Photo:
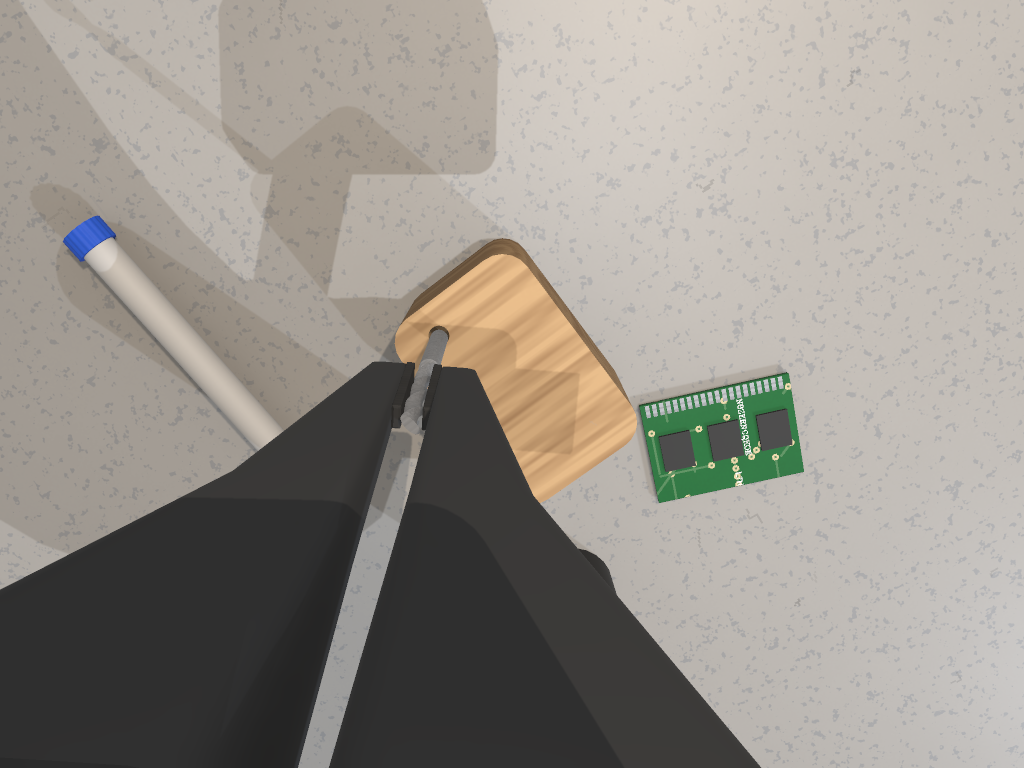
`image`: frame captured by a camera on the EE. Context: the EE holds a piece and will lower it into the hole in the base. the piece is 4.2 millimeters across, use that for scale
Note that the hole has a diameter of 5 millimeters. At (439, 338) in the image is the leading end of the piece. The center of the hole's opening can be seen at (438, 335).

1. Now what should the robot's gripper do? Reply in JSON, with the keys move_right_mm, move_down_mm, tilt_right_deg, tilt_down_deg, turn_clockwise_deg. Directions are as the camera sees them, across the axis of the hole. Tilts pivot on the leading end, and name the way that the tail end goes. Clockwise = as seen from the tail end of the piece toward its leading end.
{"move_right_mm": -0.2, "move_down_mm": -0.2, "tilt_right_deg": 0, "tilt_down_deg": 0, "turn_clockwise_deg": 0}
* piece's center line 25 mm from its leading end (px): (430, 362)
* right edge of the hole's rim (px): (449, 335)
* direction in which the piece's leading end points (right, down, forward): [-0.01, -0.26, 0.97]
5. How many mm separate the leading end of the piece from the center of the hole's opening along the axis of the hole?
Can't tell exactly from nearly end-on: roughly 0 to 7 mm. A look from the side would settle it.
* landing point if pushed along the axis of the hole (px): (439, 336)
